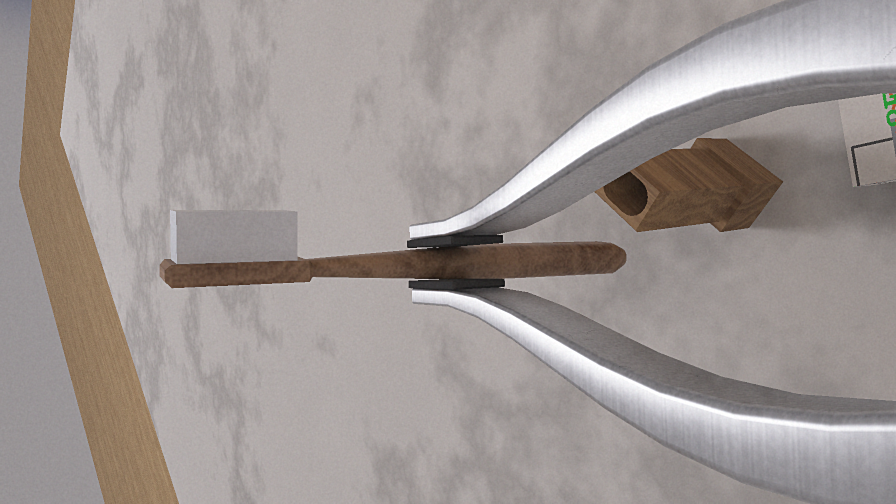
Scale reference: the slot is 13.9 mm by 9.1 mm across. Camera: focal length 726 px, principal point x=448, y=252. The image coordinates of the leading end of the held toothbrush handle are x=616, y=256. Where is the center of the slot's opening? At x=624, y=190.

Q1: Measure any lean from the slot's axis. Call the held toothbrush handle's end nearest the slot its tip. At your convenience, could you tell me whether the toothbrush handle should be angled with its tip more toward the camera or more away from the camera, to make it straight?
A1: Away

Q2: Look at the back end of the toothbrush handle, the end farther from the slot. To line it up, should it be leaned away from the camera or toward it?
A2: Toward it

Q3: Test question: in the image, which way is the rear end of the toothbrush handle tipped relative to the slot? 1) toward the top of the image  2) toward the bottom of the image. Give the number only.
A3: 1

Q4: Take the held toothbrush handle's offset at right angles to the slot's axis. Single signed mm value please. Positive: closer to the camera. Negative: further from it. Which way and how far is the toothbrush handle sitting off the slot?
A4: -2.6

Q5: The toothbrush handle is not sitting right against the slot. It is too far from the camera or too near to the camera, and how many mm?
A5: Too far from the camera, by 2.6 mm.

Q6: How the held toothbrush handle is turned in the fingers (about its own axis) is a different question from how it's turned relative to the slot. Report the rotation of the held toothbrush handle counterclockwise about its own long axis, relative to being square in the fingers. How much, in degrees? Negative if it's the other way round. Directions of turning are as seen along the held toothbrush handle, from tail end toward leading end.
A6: -6

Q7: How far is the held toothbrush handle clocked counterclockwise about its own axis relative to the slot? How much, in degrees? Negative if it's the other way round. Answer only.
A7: +36

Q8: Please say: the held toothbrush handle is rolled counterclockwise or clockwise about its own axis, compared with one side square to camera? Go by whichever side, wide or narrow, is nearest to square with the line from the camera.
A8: Clockwise
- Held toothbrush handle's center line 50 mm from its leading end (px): x=427, y=263
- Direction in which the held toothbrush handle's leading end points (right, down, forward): [0.89, -0.03, 0.45]
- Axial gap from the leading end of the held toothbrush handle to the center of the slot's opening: 2.6 mm
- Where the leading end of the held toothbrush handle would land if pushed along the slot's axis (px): x=623, y=255
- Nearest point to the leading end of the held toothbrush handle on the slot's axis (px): x=618, y=191
